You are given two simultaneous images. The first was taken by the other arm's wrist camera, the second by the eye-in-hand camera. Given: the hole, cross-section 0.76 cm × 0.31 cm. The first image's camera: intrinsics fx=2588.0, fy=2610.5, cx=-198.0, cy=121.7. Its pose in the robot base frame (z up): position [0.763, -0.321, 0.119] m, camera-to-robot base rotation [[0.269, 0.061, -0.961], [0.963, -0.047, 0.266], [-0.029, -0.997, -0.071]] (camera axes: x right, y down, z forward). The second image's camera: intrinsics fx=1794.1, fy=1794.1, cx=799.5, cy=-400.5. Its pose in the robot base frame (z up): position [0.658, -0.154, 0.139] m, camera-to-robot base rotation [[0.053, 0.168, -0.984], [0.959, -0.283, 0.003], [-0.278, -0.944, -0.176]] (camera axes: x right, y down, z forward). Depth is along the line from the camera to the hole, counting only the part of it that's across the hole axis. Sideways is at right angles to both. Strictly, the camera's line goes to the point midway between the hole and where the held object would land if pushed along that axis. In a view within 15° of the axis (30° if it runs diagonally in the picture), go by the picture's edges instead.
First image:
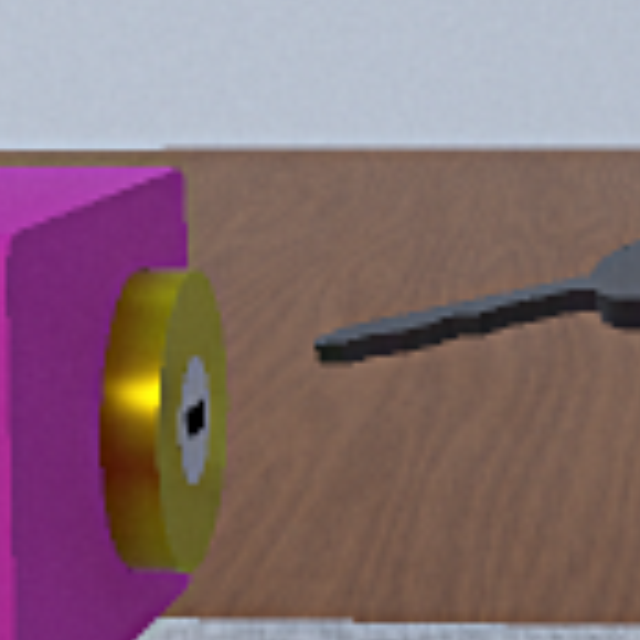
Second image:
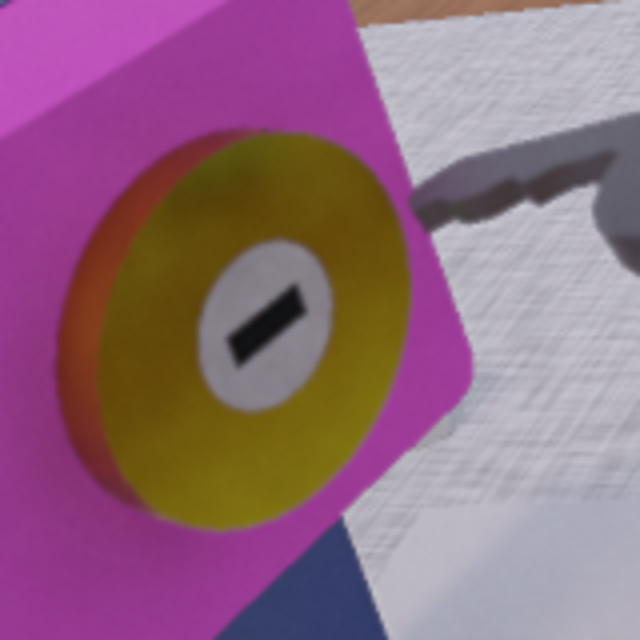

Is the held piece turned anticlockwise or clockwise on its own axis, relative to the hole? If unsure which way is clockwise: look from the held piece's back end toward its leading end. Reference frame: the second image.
anticlockwise
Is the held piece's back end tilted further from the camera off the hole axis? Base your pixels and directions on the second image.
no
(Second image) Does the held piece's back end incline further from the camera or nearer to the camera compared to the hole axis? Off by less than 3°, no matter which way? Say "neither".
nearer
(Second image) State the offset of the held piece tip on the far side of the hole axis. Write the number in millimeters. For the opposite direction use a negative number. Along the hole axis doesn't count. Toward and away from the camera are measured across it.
4.1
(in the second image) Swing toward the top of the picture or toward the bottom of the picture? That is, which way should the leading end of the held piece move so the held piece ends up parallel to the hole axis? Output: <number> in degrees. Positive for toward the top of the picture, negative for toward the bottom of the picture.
11.2
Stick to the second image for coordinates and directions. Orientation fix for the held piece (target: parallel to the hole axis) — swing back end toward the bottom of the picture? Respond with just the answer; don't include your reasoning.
yes
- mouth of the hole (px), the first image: (194, 420)
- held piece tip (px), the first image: (318, 351)
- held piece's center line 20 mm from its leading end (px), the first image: (509, 311)
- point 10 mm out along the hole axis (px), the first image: (291, 424)
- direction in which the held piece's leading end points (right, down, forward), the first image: [-0.90, 0.24, 0.36]
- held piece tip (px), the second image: (420, 202)
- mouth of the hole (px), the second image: (267, 324)
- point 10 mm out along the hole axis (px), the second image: (344, 340)
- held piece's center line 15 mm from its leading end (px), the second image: (534, 174)
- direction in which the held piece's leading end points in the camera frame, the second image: [-0.72, 0.35, 0.60]
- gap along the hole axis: 10.8 mm
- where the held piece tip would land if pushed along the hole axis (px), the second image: (337, 192)
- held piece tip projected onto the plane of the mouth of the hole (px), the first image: (216, 348)
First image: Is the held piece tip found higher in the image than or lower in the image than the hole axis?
higher
